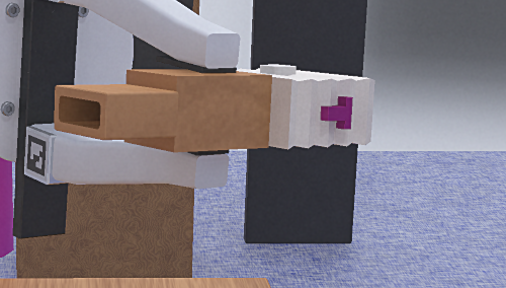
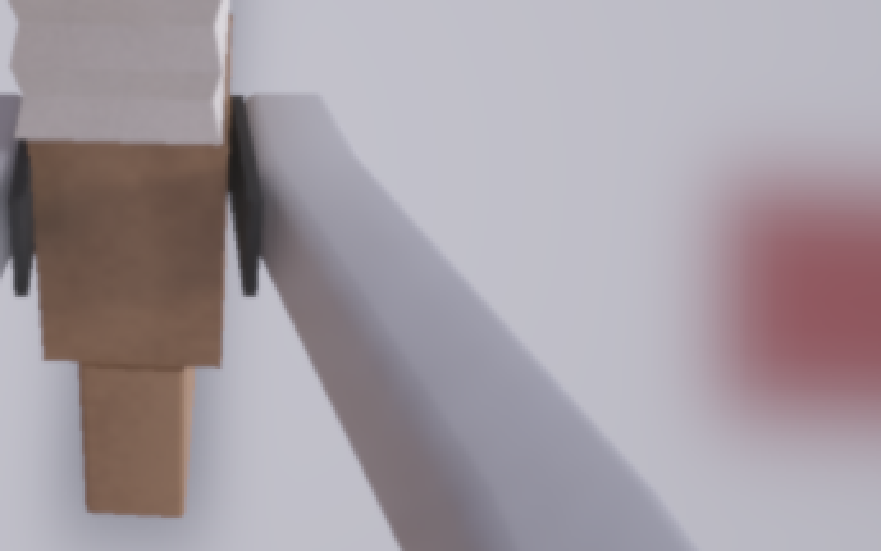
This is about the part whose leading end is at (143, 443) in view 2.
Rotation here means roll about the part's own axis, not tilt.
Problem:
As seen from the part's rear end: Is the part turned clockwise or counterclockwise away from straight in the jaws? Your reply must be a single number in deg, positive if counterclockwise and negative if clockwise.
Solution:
-5
